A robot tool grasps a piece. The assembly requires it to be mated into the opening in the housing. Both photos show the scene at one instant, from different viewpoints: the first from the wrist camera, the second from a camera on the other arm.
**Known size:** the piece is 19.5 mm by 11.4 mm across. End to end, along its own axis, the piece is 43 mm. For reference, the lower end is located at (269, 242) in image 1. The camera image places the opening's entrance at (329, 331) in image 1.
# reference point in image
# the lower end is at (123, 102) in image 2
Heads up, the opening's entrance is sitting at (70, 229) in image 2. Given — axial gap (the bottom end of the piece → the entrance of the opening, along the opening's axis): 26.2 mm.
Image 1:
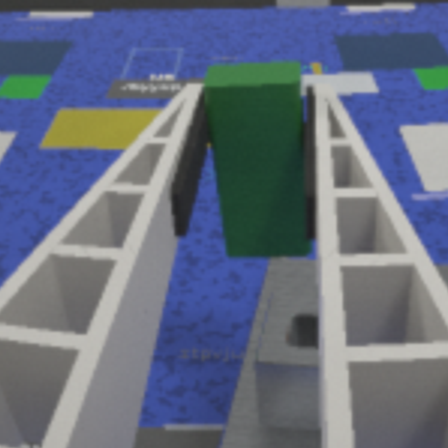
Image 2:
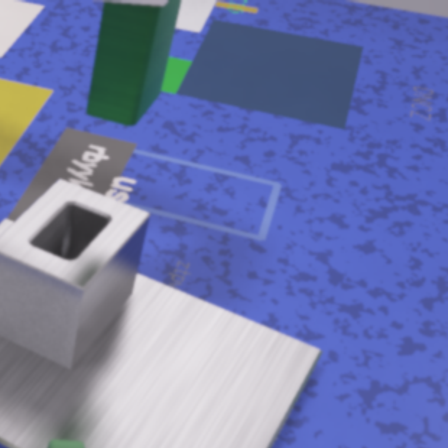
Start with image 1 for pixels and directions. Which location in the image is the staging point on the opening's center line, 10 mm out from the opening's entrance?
(330, 302)
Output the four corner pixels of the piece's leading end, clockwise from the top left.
(229, 229), (311, 226), (312, 256), (225, 258)
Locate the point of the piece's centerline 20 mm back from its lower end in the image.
(262, 171)
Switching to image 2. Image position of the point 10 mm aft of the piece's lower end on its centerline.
(132, 57)
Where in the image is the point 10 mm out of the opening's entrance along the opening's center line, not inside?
(75, 193)
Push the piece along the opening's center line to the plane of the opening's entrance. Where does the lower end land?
(106, 201)
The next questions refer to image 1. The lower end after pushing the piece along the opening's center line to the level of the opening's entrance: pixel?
(272, 321)
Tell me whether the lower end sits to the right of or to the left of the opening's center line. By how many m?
left, 0.0143 m
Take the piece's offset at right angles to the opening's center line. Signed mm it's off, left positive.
14.3 mm
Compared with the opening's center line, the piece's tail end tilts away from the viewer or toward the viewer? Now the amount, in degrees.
0 degrees
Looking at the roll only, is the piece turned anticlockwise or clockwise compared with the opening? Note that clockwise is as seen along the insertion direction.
anticlockwise
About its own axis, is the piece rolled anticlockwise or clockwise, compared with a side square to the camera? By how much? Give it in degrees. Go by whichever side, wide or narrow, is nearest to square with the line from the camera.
clockwise, 6 degrees
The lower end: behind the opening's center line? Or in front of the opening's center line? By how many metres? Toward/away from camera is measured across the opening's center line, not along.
behind, 0.0036 m
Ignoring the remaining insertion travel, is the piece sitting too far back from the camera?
Yes.
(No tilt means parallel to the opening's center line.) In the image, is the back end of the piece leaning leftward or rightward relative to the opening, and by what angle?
Leftward, 3°
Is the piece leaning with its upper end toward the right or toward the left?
Its upper end is leaning toward the left.
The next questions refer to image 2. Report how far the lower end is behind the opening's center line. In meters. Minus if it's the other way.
0.0127
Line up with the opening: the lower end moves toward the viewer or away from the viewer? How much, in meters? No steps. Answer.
toward, 0.0127 m
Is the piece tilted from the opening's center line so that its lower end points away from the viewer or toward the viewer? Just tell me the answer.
toward
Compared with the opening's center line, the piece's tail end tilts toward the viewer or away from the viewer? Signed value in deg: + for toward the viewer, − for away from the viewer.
-3
